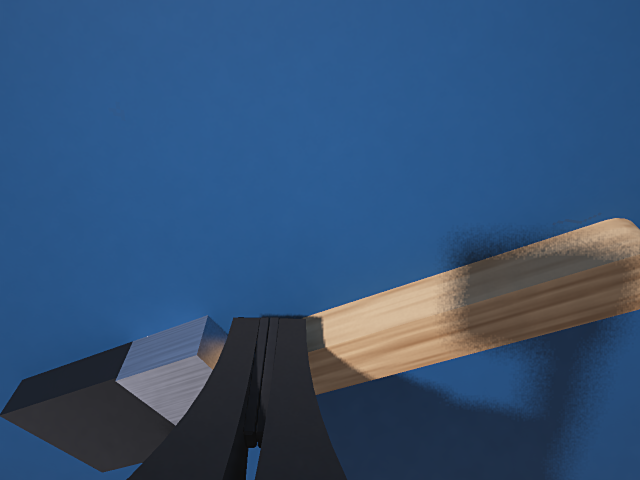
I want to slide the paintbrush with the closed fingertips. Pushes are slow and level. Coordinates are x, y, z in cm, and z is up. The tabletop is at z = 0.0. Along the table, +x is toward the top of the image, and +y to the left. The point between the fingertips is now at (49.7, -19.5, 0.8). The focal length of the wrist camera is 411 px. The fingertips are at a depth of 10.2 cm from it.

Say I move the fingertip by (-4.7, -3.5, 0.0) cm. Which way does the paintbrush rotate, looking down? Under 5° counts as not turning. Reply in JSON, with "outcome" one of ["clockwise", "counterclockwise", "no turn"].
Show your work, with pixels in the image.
The push goes from (270, 324) to (391, 422).
In the image, it goes mostly right.
The center of mass is at (248, 375). Projected to the push's height, it's at (247, 380).
The push's line passes above the center of mass.
Pushing right, above the center of mass, turns it clockwise.
Answer: {"outcome": "clockwise"}
